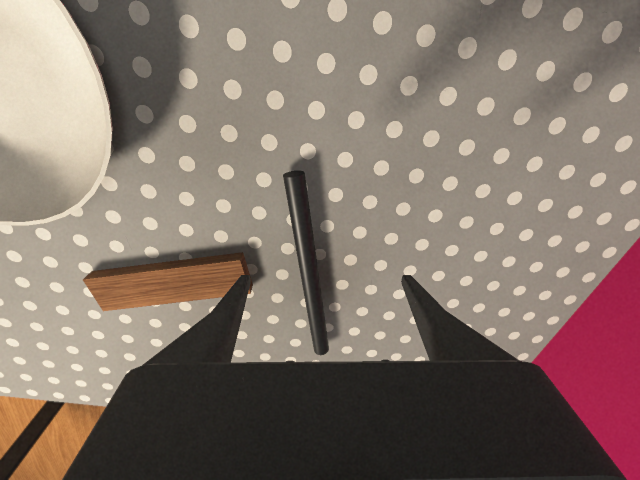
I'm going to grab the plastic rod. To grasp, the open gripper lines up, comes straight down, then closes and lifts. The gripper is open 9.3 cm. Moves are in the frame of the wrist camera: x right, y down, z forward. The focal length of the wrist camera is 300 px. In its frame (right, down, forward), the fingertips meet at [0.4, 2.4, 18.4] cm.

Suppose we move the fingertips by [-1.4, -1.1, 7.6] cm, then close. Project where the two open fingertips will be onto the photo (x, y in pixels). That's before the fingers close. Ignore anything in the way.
[254, 255] and [361, 255]

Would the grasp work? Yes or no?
No

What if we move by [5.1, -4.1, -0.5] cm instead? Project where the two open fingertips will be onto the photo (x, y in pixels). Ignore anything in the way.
[335, 210] and [489, 211]

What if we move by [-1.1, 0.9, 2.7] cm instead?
[243, 286] and [376, 286]

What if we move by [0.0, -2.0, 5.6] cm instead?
[266, 244] and [382, 245]

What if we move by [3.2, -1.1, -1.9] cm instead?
[301, 263] and [469, 263]

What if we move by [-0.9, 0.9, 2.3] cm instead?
[244, 288] and [379, 287]

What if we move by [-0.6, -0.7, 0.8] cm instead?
[243, 266] and [388, 266]

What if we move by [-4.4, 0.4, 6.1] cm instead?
[213, 273] and [328, 273]

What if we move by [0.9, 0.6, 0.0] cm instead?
[264, 288] and [416, 287]
